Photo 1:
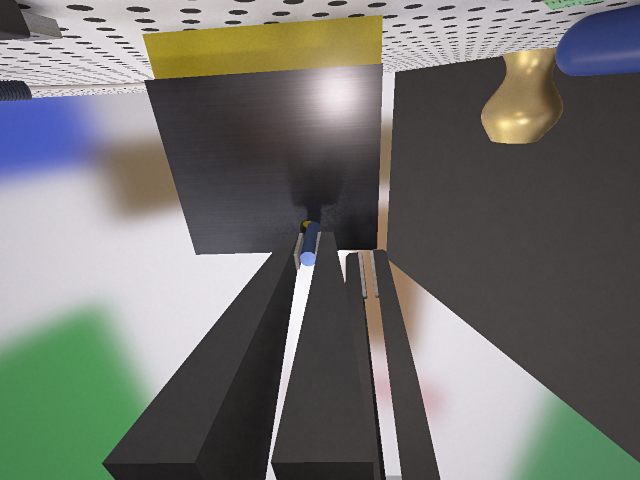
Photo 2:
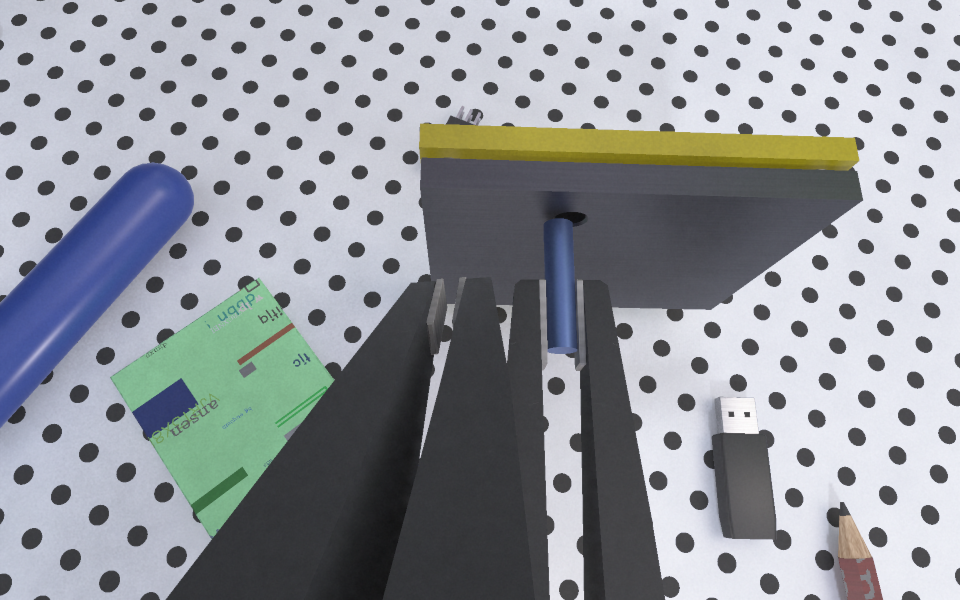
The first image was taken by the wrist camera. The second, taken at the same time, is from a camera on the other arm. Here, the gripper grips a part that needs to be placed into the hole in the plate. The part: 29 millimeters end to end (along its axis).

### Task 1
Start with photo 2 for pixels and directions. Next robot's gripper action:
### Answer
Shift the part 2.8 mm to the right. Then guide it straight in.
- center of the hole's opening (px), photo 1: (308, 227)
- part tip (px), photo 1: (313, 228)
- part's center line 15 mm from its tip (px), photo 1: (311, 242)
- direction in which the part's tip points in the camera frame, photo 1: [0.04, -0.46, 0.89]
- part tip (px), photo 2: (557, 224)
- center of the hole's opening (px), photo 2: (570, 219)
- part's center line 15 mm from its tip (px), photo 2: (559, 288)
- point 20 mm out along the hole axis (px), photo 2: (573, 304)
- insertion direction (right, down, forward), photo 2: [0.01, -0.95, 0.31]
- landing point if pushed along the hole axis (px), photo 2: (557, 219)
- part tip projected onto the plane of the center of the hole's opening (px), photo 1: (313, 227)
